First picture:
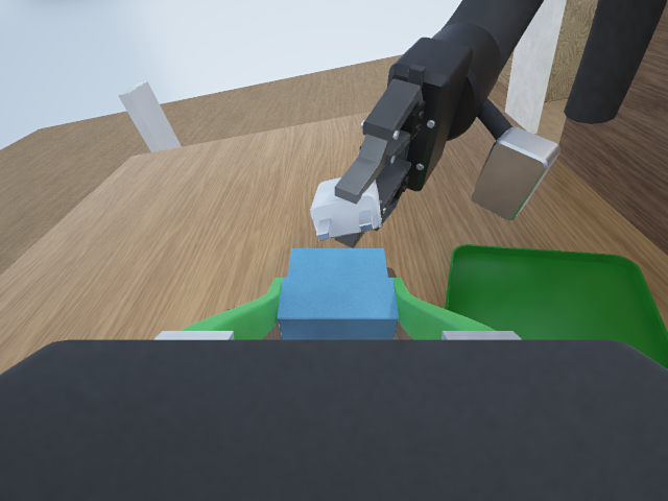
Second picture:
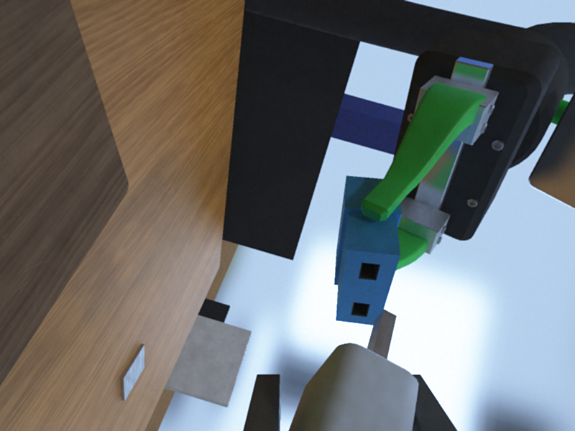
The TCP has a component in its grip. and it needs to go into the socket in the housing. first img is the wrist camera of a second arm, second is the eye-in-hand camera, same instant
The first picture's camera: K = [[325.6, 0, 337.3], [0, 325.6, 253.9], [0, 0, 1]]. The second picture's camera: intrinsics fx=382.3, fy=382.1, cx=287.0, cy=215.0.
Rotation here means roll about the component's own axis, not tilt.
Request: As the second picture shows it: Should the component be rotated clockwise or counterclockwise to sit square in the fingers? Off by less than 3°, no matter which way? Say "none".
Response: Counterclockwise
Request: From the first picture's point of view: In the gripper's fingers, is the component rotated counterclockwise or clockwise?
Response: Counterclockwise
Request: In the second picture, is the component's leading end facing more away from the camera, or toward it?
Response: Away
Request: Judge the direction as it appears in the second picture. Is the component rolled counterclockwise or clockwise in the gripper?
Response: Clockwise
